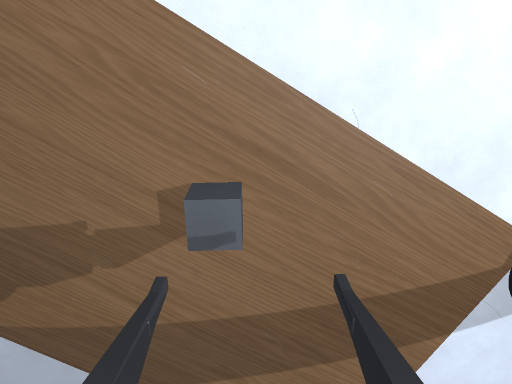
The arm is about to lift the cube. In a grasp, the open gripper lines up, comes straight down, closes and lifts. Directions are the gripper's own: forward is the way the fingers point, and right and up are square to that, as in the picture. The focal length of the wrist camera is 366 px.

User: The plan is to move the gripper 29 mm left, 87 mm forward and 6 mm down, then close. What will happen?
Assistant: It's held firmly, and lifts cleanly.
